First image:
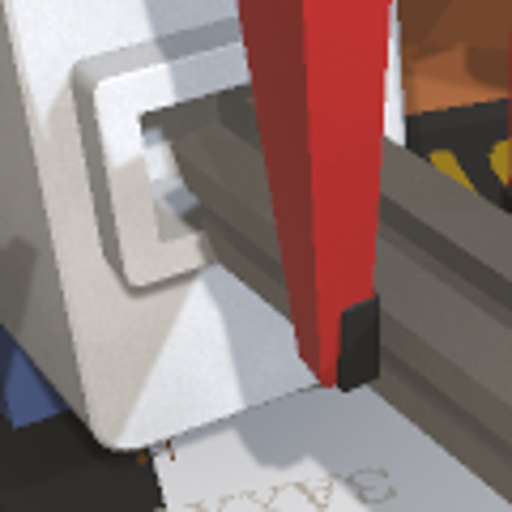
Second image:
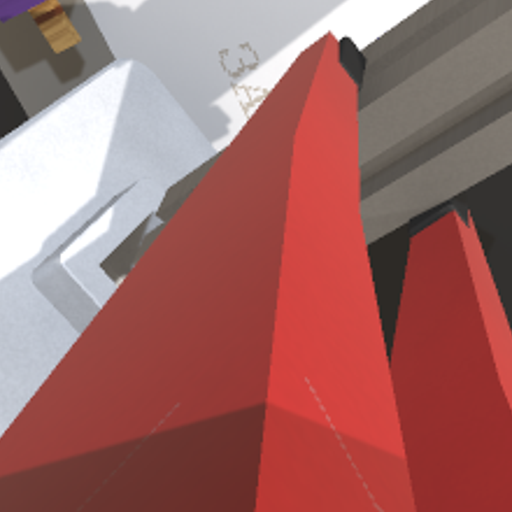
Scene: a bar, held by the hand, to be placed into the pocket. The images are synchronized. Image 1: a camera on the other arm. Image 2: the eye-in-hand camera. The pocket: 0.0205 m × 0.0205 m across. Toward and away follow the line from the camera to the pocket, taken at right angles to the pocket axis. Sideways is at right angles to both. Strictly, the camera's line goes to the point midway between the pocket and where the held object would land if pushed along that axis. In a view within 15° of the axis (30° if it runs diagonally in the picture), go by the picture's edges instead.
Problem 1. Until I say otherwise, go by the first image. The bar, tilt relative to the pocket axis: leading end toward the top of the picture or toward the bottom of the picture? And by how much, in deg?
down, 2 degrees

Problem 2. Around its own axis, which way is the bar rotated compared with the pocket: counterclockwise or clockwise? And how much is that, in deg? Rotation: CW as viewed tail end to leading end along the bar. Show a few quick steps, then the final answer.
Across its leading end, its midline runs from (194, 206) to (310, 135)
Matched to the pocket, that would run from (190, 191) to (314, 150)
So it's rolled about 14° counterclockwise
So: counterclockwise, 14 degrees

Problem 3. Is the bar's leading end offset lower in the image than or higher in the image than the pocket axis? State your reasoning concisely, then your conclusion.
Leading end at (253, 170), pocket at (212, 161)
Gap along the axis ≈ 12.2 mm
Pushed straight in, it lands at (216, 139)
Its miss has a component of 18.7 px toward the top of the picture
Scale that way ≈ 6.9 px/mm
Offset = 18.7 / 6.9 = 2.7 mm
So: higher

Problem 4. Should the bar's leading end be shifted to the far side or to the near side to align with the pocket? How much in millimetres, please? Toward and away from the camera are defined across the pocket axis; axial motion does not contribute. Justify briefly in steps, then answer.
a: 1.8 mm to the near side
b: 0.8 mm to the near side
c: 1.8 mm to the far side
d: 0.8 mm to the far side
The first image: leading end at (253, 170), pocket at (212, 161)
The second image: leading end at (192, 257), pocket at (162, 276)
Let g be the gap along the axis, d the offset away from the first image's camera, and s the offset downward in the first image
s ≈ -2.7 mm
In the first image it looks 5.1 mm out along the axis: 0.54 g + 0.84 d + 0.01 s = 5.1
In the second image it looks -0.2 mm across the axis (down is positive): -0.8 d + 0.6 s = -0.2
Solving: g = 12.3 mm, d = -1.8 mm
So: c

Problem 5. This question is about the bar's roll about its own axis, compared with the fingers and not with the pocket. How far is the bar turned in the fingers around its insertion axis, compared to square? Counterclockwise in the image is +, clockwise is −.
9°

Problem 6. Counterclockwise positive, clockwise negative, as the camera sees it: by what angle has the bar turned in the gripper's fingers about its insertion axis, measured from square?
9°
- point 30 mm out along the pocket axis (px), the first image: (307, 241)
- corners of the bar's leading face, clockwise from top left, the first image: (169, 146), (289, 74), (331, 192), (218, 262)
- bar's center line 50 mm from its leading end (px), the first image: (448, 313)
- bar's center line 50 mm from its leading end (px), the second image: (393, 129)
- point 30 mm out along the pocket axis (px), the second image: (269, 215)
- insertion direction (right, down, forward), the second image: [-0.78, 0.37, 0.50]
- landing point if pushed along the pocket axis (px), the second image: (151, 281)
